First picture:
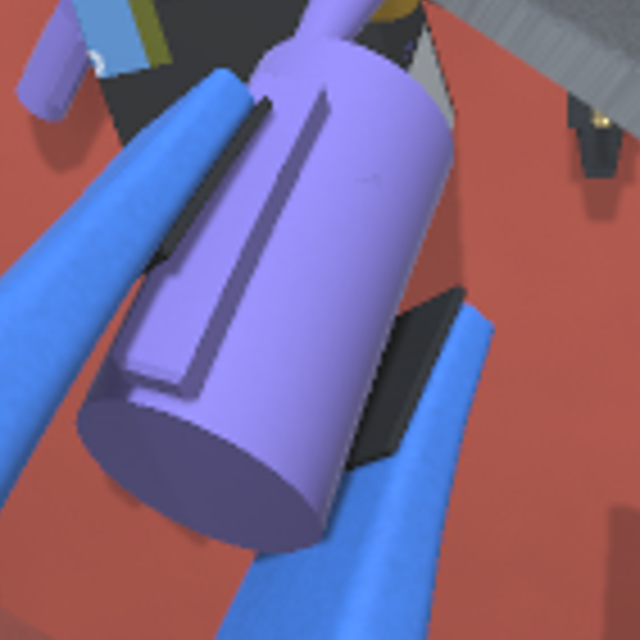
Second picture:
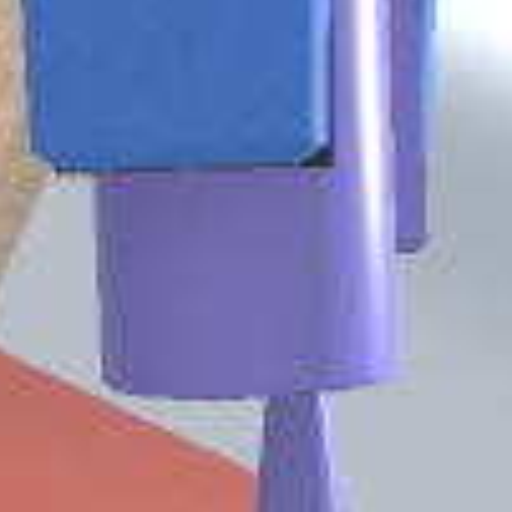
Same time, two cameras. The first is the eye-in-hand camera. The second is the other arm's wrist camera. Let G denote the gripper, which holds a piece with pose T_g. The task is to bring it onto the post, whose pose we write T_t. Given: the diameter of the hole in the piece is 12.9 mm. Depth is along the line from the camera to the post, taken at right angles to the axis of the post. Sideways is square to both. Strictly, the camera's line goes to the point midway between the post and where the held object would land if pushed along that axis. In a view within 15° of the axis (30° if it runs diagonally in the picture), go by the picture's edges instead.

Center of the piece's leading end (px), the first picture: (353, 119)
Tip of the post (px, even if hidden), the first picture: (311, 55)
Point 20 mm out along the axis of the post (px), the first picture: (202, 251)
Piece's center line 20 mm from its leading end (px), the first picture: (260, 325)
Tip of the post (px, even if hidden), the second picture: (296, 383)
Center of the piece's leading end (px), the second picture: (251, 378)
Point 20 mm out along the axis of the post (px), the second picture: (290, 45)
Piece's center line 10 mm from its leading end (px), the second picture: (244, 201)
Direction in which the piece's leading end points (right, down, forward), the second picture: [0.04, 1.00, 0.03]
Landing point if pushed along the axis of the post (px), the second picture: (251, 394)
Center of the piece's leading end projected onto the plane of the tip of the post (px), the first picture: (357, 111)

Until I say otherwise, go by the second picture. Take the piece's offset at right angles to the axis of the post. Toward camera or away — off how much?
5 mm toward the camera.

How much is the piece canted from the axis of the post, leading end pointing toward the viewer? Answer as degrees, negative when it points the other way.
-1

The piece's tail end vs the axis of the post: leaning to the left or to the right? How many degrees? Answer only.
1° left
